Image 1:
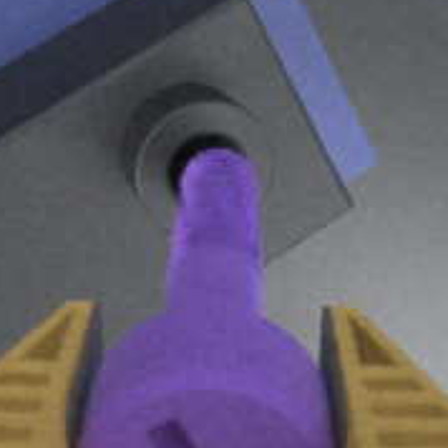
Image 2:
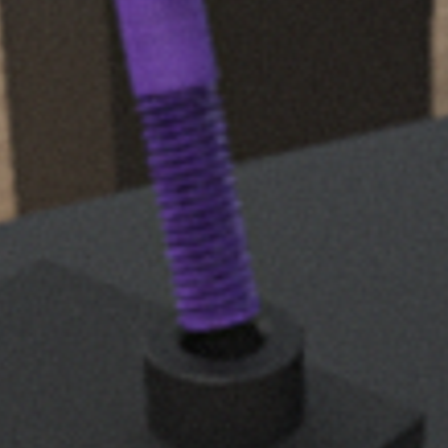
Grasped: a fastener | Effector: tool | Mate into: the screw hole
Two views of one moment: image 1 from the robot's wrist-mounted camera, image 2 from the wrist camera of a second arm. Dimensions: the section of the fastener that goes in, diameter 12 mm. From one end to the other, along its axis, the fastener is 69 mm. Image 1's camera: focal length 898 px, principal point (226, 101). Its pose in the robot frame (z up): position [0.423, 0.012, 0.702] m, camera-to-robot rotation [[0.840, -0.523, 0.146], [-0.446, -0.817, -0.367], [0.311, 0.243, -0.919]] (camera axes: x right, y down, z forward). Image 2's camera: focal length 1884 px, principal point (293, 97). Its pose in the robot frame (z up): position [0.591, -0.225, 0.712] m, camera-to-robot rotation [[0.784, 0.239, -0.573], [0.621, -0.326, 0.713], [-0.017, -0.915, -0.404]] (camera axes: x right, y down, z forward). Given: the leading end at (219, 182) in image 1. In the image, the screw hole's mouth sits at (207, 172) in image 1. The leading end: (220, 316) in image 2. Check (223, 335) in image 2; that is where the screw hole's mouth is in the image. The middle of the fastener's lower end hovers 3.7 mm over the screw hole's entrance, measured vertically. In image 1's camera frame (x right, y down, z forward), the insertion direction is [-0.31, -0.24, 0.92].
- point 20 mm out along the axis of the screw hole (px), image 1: (249, 217)
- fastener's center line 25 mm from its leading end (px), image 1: (215, 255)
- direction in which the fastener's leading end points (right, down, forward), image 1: [0.01, -0.29, 0.96]
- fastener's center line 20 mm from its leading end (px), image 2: (194, 180)
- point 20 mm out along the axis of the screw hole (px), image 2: (218, 211)
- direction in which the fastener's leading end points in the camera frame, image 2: [0.18, 0.98, 0.13]
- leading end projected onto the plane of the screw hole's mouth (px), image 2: (221, 338)
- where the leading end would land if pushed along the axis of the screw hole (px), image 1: (212, 175)

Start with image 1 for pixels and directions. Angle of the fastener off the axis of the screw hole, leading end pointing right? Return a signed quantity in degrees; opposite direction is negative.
+19

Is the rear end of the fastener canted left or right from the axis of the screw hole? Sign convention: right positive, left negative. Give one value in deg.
-19

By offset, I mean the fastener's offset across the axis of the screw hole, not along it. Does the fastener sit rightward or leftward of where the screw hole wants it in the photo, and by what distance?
Rightward, 0.8 mm

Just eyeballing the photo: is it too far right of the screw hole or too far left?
It's too far right.

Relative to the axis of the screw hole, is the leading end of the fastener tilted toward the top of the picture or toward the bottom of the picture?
up

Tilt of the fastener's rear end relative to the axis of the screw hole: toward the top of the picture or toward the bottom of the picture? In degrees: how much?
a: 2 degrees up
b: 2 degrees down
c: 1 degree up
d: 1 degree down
b
